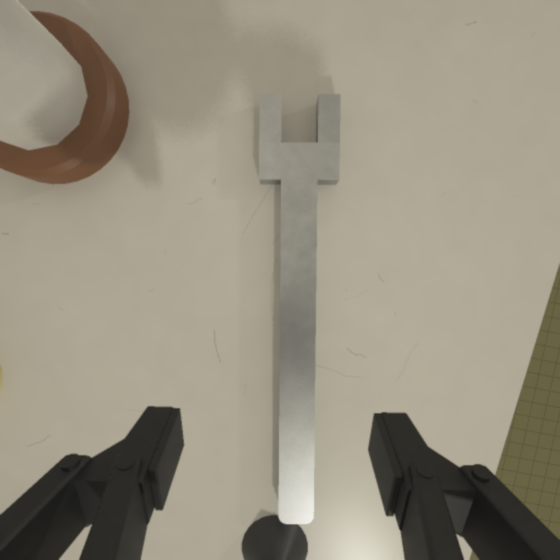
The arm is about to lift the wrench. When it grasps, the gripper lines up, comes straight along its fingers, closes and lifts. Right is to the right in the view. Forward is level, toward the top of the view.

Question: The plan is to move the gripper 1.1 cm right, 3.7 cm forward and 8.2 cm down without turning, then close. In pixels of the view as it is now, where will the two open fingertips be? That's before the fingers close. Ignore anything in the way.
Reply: (242, 298) and (353, 300)

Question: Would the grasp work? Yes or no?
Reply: Yes

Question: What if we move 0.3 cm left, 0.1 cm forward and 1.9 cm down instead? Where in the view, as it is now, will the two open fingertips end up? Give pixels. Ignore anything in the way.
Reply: (188, 402) and (349, 406)

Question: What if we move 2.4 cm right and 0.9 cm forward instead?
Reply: (252, 401) and (440, 406)

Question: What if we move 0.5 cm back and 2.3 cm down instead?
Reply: (198, 411) and (355, 415)
